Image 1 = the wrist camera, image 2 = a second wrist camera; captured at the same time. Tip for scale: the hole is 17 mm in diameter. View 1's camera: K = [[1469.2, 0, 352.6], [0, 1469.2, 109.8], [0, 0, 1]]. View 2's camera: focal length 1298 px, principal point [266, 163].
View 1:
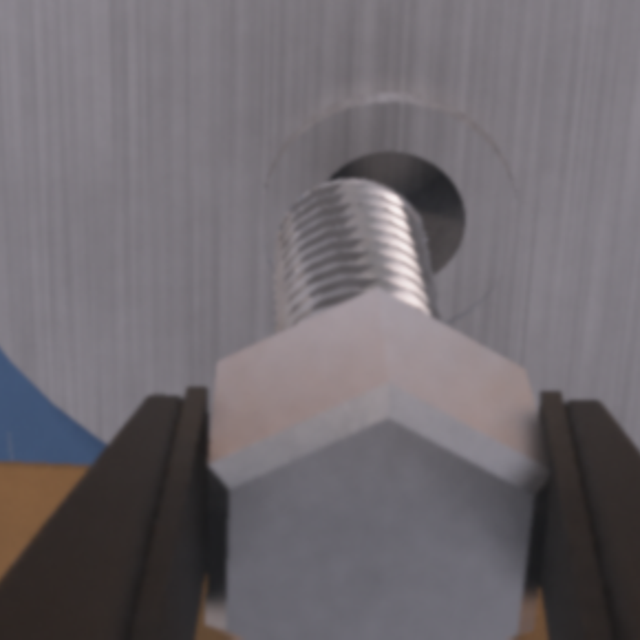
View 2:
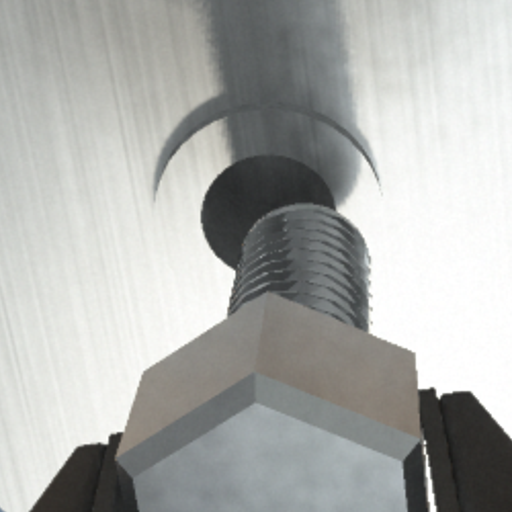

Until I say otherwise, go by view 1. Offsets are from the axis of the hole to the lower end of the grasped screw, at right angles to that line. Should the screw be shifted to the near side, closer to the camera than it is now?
No
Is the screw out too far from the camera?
No
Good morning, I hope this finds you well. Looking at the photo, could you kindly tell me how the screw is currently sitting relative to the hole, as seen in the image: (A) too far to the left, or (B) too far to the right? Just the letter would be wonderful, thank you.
A
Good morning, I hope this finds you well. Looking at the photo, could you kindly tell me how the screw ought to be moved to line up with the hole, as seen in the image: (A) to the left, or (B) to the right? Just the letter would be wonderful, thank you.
B
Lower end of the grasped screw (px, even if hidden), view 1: [350, 244]
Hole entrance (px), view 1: [389, 221]
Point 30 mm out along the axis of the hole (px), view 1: [391, 363]
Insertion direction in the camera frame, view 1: [0.02, -0.37, 0.93]
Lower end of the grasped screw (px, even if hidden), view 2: [305, 261]
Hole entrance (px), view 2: [268, 218]
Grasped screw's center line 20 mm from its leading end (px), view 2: [296, 346]
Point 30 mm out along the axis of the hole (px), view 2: [263, 336]
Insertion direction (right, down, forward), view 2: [0.02, -0.37, 0.93]
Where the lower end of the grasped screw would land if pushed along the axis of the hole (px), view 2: [304, 227]
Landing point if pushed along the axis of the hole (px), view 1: [352, 204]
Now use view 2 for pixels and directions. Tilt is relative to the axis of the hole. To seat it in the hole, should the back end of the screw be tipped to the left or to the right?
right
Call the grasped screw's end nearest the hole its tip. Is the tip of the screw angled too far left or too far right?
Too far right
